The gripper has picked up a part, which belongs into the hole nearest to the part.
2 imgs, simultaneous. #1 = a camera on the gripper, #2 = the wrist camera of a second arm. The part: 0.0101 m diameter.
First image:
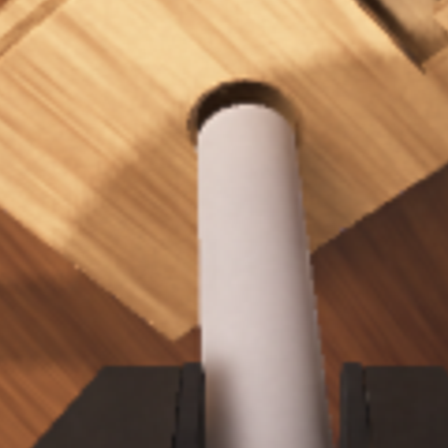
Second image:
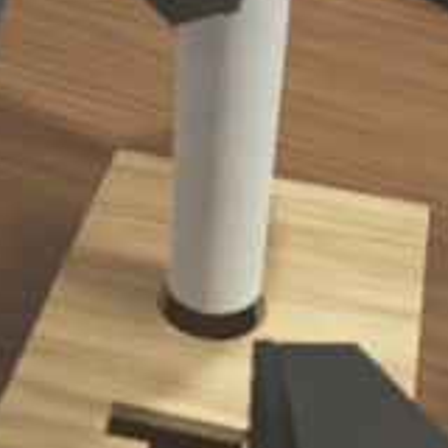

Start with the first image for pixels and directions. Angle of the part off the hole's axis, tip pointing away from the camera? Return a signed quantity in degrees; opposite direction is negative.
+0.4
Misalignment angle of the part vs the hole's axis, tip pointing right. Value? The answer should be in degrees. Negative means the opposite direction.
-3.4
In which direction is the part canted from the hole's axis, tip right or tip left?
Left
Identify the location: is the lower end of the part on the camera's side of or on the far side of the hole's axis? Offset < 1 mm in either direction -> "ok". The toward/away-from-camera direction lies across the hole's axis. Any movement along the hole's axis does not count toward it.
ok
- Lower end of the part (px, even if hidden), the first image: (245, 140)
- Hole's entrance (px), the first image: (246, 128)
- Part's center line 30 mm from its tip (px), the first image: (260, 345)
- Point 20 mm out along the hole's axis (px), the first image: (242, 253)
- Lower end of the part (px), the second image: (213, 288)
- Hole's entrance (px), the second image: (211, 304)
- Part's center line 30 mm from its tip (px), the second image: (230, 52)
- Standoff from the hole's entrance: 2.2 mm
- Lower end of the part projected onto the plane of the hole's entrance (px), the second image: (211, 304)
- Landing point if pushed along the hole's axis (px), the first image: (246, 128)
